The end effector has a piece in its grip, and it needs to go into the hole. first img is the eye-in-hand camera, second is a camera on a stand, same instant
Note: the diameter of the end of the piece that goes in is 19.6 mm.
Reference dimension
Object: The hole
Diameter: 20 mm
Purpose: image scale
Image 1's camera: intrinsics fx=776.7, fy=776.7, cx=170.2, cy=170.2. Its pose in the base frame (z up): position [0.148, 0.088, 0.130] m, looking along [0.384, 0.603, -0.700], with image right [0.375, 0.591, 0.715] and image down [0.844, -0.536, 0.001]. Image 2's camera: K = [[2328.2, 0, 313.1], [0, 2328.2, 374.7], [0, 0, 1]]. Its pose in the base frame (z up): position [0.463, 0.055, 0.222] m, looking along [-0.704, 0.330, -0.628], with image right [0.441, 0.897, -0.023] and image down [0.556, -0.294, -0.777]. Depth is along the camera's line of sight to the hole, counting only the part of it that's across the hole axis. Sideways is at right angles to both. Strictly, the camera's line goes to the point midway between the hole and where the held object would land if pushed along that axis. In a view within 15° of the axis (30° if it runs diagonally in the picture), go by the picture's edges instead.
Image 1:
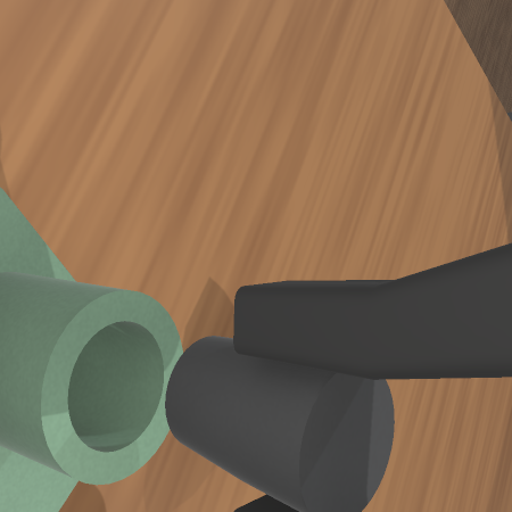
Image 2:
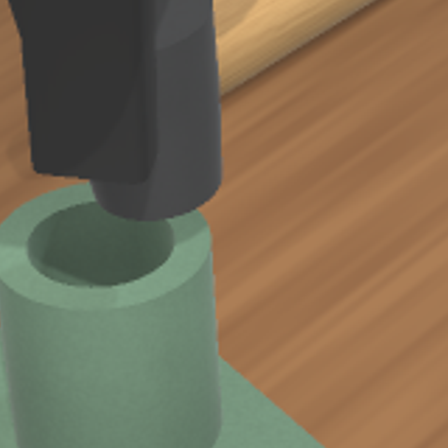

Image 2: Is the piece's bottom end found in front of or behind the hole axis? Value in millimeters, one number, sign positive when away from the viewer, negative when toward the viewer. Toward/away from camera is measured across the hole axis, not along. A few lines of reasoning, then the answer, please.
Image 2: leading end at (157, 181), hole at (100, 243)
Image 1: leading end at (206, 391), hole at (118, 385)
Let g be the gap along the axis, d the offset away from image 2's camera, and s the offset to the right in image 2
s ≈ 8.2 mm
In image 2 it looks 7.4 mm out along the axis: 0.82 g + 0.58 d - 0.01 s = 7.4
In image 1 it looks 13.2 mm out along the axis: 0.7 g - 0.41 d + 0.59 s = 13.2
Solving: g = 10.7 mm, d = -2.2 mm
Answer: -2.2

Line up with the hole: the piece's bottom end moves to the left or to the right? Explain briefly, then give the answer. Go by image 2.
Leading end at (157, 181), hole at (100, 243)
Gap along the axis ≈ 10.7 mm
Pushed straight in, it lands at (162, 247)
Its miss has a component of 61.3 px to the right
Scale that way ≈ 7.47 px/mm
Offset = 61.3 / 7.47 = 8.2 mm
Answer: left

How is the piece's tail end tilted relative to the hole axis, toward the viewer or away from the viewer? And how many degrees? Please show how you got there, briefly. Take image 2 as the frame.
If it were straight, the piece would be seen about 56° from end-on
It's seen about 54° from end-on
Its tail end leans 56 - 54 = 2° toward the viewer, so its leading end points away from the viewer
Answer: toward, 2°
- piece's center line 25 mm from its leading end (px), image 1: (341, 440)
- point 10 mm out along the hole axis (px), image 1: (164, 399)
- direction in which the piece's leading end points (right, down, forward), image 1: [-0.67, -0.04, 0.74]
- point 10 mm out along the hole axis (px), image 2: (94, 181)
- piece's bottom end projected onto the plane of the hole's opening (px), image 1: (157, 378)

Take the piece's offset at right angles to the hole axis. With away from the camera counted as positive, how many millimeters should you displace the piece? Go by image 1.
-8.1 mm

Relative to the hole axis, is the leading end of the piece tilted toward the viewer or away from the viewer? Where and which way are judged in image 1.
away

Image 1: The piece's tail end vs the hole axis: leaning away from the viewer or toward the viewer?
toward
